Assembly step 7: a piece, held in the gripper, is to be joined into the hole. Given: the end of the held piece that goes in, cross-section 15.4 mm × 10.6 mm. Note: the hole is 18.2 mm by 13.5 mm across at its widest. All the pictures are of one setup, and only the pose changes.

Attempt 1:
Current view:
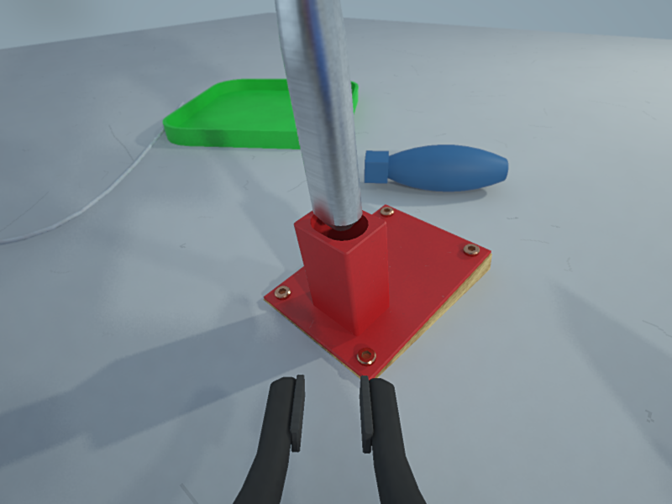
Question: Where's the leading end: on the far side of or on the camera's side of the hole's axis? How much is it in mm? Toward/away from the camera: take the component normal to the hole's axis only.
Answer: 0.0 mm
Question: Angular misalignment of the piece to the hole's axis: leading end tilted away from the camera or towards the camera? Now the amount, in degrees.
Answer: 0°
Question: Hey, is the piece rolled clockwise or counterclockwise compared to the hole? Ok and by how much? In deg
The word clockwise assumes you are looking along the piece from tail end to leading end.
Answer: 0°
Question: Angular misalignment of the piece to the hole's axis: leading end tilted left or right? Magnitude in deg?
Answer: 0°
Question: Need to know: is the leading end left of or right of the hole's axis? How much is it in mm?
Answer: 0.0 mm
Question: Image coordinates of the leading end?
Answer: (338, 221)
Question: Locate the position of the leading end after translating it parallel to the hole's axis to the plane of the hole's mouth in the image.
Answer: (338, 222)

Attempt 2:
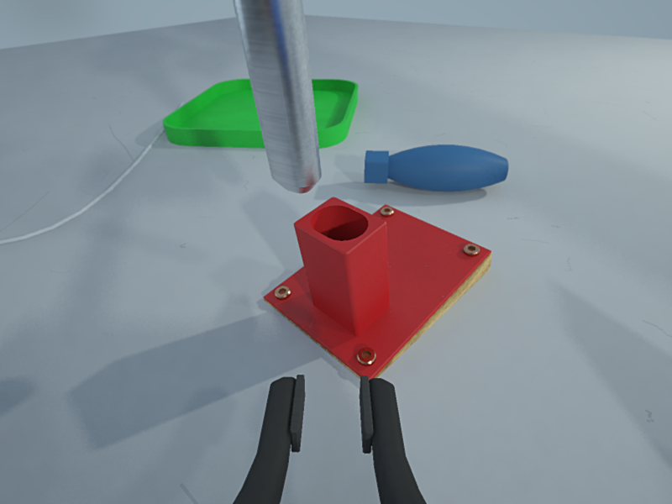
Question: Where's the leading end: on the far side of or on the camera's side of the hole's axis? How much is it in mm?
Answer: 11.4 mm to the far side
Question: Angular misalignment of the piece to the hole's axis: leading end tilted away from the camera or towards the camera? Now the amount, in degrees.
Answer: 3° away
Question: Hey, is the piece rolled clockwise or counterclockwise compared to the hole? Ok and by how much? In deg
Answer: 16° counterclockwise
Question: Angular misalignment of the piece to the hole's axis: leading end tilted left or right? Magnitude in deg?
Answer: 3° left
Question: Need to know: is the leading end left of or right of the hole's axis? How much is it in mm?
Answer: 9.8 mm left
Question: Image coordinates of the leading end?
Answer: (298, 185)
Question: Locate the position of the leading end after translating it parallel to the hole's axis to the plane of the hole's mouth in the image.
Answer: (302, 205)

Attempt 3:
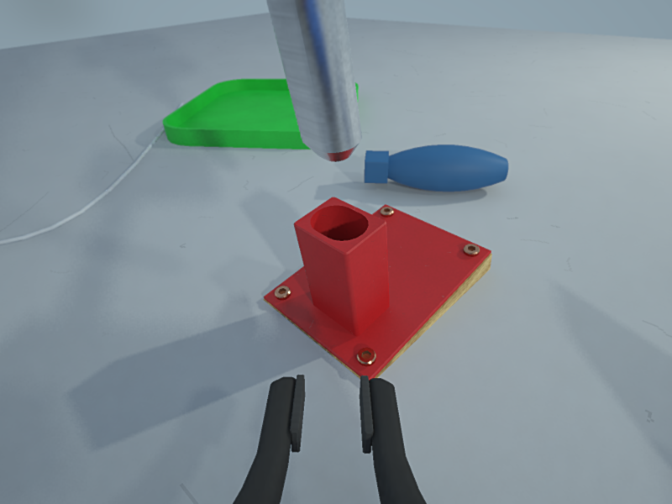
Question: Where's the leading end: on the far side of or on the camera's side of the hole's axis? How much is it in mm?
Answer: 5.3 mm to the camera's side
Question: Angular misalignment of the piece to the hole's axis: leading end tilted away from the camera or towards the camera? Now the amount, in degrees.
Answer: 3° away
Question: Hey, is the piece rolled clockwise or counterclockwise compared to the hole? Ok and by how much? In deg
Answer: 3° clockwise
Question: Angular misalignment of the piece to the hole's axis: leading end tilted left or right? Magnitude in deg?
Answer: 3° right
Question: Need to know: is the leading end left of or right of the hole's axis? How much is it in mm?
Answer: 1.3 mm right
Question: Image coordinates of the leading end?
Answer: (334, 152)
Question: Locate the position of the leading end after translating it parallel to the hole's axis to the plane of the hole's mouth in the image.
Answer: (344, 233)

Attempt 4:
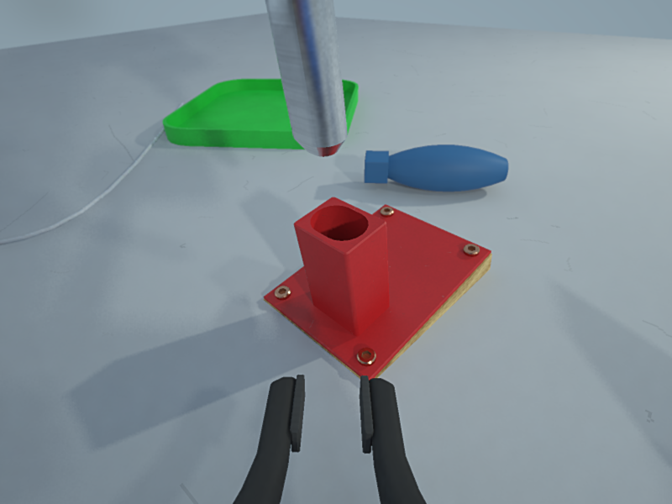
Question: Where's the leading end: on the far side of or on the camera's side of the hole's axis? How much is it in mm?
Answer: 4.7 mm to the far side
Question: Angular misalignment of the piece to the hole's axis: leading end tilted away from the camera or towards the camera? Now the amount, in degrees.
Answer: 0°
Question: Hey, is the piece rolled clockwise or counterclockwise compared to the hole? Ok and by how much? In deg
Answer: 0°
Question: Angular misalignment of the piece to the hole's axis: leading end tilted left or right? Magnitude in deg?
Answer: 0°
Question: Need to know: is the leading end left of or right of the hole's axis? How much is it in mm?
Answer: 1.5 mm left
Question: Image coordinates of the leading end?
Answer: (322, 149)
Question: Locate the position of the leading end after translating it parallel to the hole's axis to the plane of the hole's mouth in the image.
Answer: (332, 213)

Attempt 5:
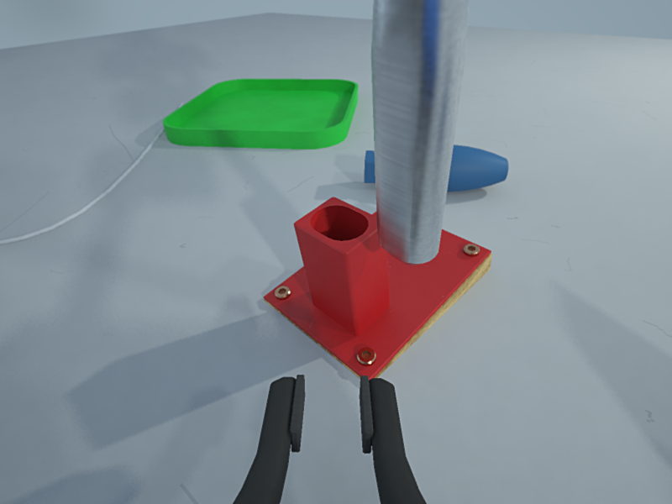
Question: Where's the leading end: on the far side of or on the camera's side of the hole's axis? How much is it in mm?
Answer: 17.2 mm to the camera's side
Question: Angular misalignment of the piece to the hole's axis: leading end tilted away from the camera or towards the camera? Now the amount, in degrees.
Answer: 5° away
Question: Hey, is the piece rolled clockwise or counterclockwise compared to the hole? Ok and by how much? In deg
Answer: 0°
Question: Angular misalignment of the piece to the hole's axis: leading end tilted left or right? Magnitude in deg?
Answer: 1° left
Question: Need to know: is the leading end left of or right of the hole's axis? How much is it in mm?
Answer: 17.4 mm right
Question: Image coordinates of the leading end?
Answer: (407, 252)
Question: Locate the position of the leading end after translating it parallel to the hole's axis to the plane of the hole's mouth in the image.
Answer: (406, 258)

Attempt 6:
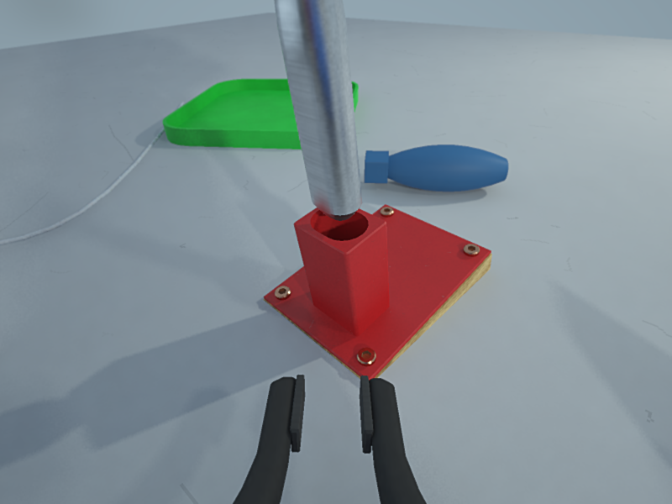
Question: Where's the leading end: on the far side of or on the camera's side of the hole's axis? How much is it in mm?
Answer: 0.2 mm to the far side
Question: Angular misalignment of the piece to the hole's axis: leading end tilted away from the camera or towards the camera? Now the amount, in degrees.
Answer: 0°
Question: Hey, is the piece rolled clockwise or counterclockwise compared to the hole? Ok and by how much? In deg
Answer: 0°
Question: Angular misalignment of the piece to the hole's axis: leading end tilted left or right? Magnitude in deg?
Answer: 0°
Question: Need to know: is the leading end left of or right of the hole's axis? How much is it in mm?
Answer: 0.2 mm right
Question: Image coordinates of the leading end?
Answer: (338, 211)
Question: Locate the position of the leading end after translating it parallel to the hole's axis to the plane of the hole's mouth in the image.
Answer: (339, 221)

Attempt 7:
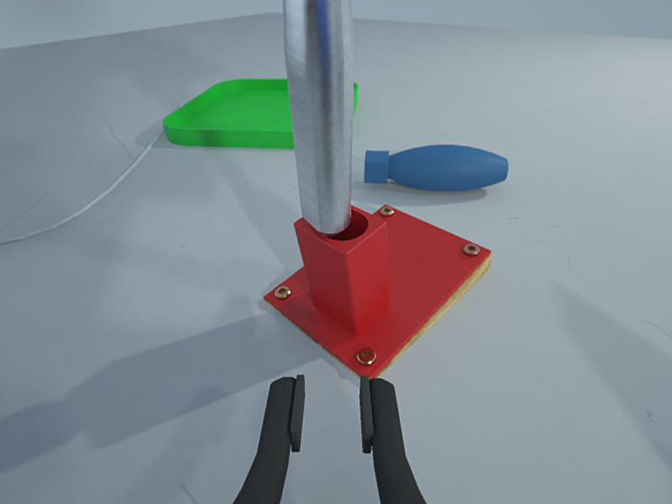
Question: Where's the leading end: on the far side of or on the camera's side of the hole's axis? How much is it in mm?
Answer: 1.6 mm to the camera's side
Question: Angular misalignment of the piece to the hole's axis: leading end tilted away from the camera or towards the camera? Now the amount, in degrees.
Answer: 6° away
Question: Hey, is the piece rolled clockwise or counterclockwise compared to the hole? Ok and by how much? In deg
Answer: 7° clockwise
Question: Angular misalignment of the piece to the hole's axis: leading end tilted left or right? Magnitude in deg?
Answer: 6° left
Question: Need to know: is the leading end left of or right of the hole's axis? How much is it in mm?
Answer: 3.8 mm left
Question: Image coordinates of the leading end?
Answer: (325, 225)
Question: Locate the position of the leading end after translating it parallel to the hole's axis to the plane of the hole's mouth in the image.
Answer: (326, 227)
